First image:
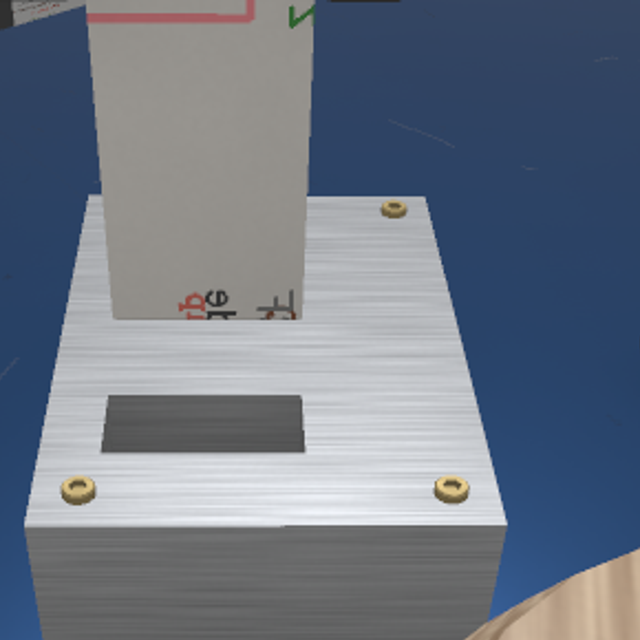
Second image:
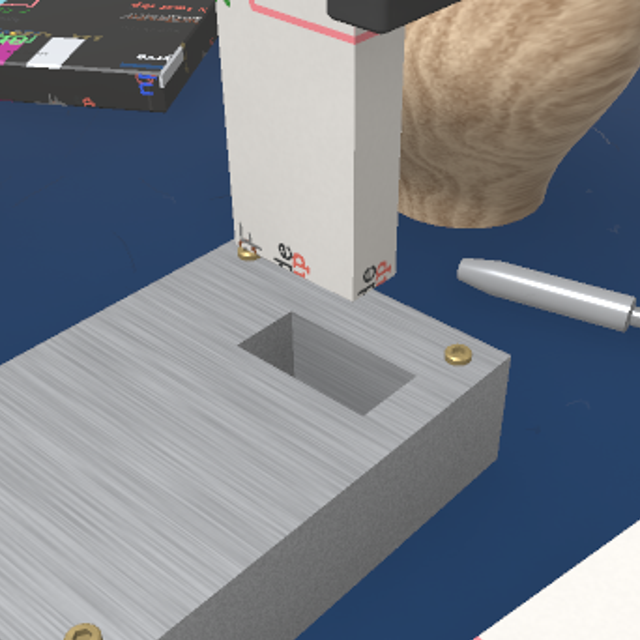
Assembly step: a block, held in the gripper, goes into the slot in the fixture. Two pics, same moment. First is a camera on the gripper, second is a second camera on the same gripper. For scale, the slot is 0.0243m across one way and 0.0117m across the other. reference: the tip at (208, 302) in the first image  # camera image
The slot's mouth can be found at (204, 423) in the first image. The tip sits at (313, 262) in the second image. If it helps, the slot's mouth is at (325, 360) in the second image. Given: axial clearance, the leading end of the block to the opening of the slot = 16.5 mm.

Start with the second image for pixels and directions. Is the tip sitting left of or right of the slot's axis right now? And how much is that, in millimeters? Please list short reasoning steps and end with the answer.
Tip at (313, 262), slot at (325, 360)
Gap along the axis ≈ 16.5 mm
Pushed straight in, it lands at (316, 361)
Its miss has a component of 8.8 px left
Scale that way ≈ 6.97 px/mm
Offset = 8.8 / 6.97 = 1.3 mm
Answer: left, 1.3 mm
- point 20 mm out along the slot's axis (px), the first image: (200, 279)
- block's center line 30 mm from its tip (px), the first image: (202, 32)
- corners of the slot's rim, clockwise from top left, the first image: (108, 395), (301, 395), (305, 453), (100, 453)
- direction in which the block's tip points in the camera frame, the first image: [-0.01, 0.74, 0.67]
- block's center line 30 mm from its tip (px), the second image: (308, 32)
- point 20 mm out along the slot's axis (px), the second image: (323, 237)
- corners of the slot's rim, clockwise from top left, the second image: (236, 345), (291, 311), (416, 376), (362, 416)
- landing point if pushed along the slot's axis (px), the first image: (210, 418)
